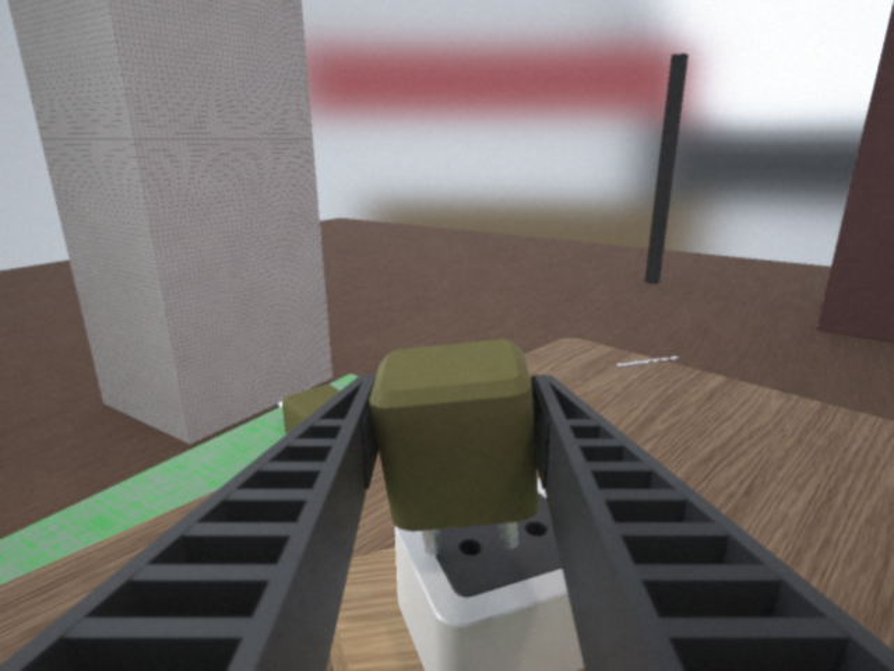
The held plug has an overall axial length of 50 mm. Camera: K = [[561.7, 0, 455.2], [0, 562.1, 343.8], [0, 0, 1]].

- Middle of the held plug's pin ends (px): (471, 547)
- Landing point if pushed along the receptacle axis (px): (471, 555)
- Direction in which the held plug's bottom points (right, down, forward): [0.11, 0.92, 0.38]
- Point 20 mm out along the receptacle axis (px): (506, 471)

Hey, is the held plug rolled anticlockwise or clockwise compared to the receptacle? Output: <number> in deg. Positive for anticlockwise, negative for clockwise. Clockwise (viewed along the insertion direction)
-22

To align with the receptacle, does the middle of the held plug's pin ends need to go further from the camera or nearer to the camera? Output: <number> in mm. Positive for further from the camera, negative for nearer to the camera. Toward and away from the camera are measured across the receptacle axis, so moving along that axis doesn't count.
7.2
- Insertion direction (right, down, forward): [0.00, 0.94, 0.34]

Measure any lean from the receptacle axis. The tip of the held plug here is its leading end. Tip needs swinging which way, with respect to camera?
Toward the camera.

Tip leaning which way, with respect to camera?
Away from the camera.
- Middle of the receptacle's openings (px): (504, 537)

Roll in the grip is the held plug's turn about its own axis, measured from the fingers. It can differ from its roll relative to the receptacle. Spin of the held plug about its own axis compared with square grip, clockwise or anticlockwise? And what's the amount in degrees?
0 deg

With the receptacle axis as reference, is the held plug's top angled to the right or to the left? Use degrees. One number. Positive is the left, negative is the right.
6

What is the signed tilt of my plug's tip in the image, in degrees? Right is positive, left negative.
6°
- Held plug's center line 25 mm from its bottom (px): (461, 462)
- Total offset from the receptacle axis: 10.9 mm
